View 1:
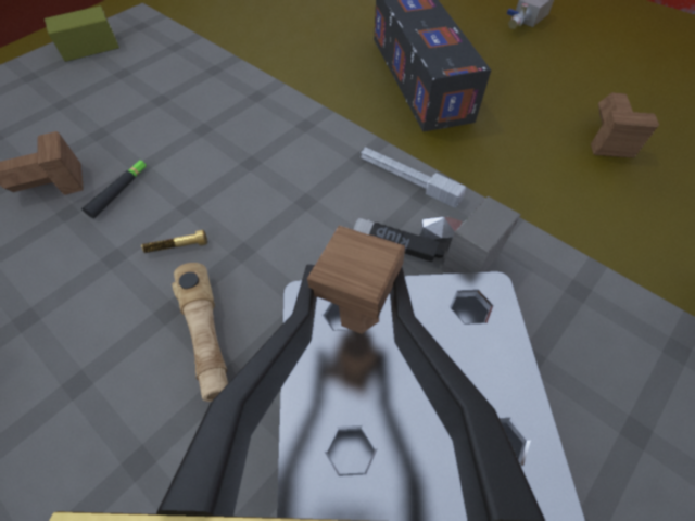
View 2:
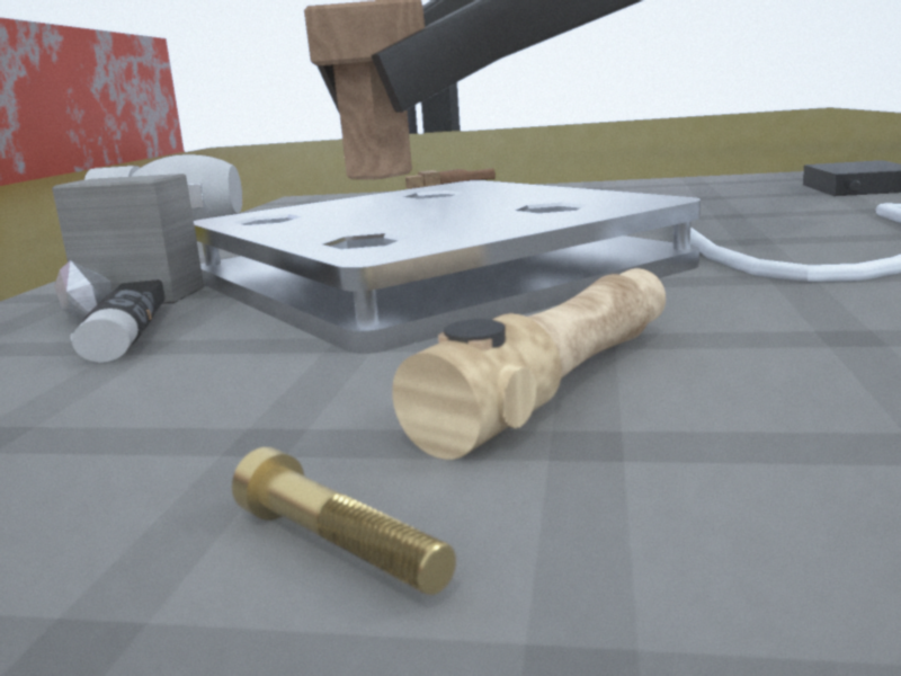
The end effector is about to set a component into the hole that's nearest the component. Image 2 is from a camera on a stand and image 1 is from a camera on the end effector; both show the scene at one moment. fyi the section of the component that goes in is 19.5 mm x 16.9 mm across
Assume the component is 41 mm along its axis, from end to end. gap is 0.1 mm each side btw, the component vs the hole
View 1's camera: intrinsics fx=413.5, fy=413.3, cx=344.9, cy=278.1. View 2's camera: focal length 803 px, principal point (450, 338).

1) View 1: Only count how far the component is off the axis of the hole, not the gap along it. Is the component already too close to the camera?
Yes
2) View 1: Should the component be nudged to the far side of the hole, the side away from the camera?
Yes
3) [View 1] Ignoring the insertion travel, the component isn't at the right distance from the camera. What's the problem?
It's too close to the camera.
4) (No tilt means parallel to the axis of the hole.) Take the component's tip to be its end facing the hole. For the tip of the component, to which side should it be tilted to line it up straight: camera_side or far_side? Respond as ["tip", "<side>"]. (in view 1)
["tip", "far_side"]
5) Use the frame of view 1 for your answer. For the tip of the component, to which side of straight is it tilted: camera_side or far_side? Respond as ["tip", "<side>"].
["tip", "camera_side"]
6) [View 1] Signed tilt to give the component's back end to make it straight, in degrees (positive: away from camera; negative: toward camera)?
-2°
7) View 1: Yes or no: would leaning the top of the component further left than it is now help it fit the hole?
no
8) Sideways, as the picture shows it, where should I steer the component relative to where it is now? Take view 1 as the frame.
Further left
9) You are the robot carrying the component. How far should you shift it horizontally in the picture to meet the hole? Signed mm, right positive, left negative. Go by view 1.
-7 mm
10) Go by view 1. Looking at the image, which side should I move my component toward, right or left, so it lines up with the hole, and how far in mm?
Left, 7 mm
